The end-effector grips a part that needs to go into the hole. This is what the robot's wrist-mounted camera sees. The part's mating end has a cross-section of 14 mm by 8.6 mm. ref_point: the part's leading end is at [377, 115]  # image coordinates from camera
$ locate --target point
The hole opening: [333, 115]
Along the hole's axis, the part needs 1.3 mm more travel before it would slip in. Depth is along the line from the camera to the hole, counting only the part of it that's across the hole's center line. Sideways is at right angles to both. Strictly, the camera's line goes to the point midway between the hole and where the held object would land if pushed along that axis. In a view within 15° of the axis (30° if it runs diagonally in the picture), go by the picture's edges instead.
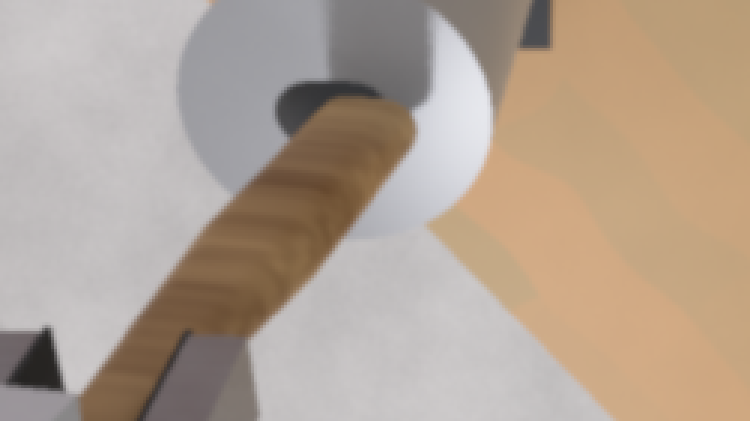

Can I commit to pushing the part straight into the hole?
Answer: Not yet. Swing the part's tail end 9 degrees to the right and 5 degrees further from the camera, pivoting on its leading end. Shift the part 5.5 mm to the left and 3.7 mm further from the camera. Then guide it straight in.
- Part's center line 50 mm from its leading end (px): [212, 305]
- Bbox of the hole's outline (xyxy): [274, 80, 392, 149]
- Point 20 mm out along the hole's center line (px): [292, 199]
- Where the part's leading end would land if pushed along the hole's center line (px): [380, 110]
